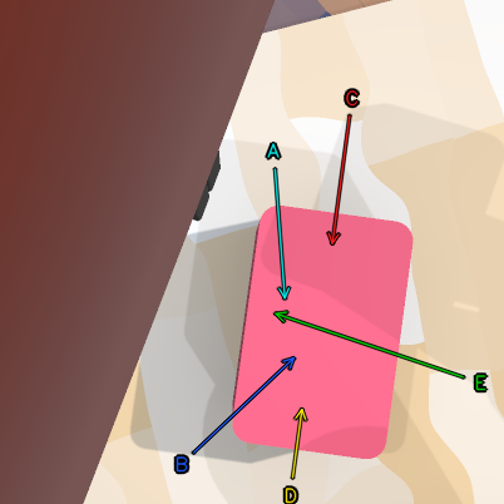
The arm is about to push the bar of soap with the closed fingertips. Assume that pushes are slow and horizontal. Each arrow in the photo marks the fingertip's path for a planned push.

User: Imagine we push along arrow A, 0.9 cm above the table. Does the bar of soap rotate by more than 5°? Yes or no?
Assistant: Yes
